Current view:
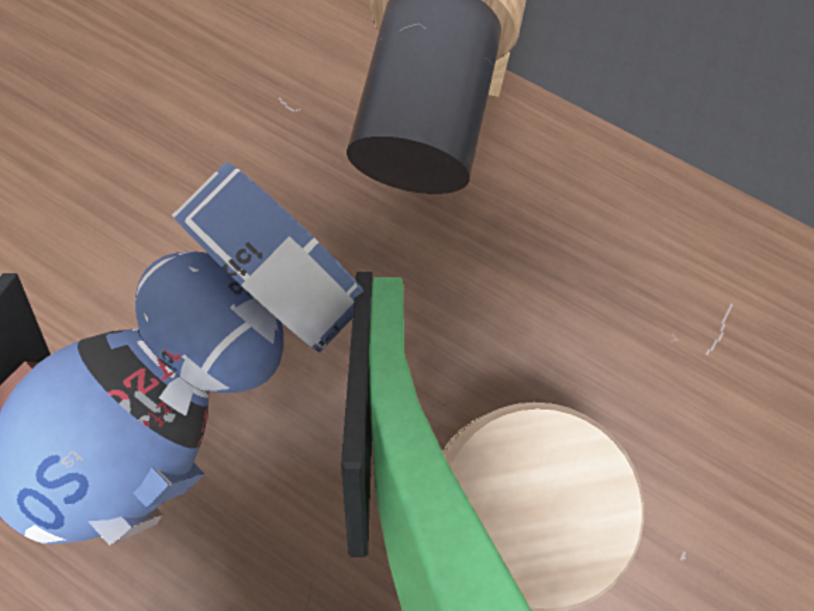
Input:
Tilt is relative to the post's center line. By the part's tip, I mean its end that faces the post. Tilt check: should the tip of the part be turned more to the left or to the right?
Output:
left

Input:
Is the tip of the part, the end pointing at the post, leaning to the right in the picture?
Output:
Yes

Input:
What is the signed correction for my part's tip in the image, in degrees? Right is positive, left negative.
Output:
-29.0°

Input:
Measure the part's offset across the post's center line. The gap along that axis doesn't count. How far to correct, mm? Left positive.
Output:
-14.4 mm

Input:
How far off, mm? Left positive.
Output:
14.4 mm

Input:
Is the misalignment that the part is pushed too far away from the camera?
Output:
No

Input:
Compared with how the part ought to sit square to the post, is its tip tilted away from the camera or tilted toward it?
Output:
Toward it

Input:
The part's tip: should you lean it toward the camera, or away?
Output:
away

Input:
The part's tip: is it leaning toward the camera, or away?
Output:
toward
